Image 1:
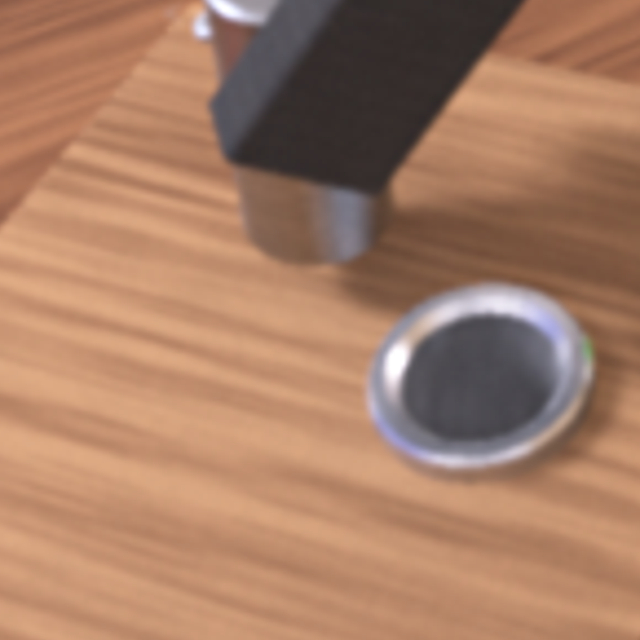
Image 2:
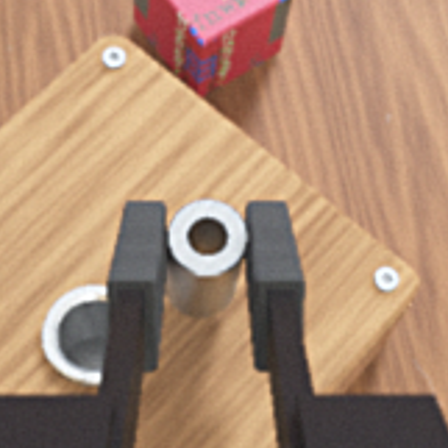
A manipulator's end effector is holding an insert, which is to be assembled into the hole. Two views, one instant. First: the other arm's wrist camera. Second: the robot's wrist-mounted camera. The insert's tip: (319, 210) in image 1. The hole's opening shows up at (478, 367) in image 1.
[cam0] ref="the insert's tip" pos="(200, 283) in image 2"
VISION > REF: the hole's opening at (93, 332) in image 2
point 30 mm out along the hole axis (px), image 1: (420, 73)
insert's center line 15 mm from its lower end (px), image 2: (204, 256)
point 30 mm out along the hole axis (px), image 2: (89, 265)
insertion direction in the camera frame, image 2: [-0.06, 0.42, 0.90]
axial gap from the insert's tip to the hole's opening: 3.4 mm
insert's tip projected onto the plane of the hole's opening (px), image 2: (199, 290)
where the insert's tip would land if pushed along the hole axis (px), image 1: (326, 239)

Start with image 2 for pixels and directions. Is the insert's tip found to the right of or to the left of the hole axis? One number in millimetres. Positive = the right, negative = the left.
17.1

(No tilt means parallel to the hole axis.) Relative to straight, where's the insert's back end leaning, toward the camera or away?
It's leaning toward the camera.

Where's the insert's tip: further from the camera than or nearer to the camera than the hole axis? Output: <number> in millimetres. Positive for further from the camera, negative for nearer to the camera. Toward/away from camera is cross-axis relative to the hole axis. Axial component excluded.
8.4

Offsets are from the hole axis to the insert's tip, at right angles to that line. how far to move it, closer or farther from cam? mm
closer, 8.4 mm
